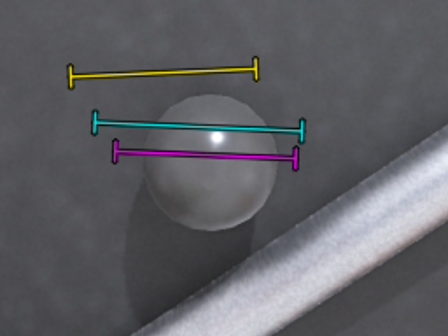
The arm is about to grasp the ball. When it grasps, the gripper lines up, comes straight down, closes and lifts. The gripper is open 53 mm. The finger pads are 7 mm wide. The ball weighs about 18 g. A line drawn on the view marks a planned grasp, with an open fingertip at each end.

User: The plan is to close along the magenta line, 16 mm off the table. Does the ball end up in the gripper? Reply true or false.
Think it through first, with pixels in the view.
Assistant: Open fingertips: (115, 151) and (295, 158)
Way in: clear.
The fingers overlap it by 23 mm from their tips.
Width at the pads: 38 mm
Once gripped, the pads press on it head-on.
Weight: about 18 g
Center of mass: (210, 161), 1 mm horizontally from the middle of where it's gripped
The pads can hold that.
Answer: true
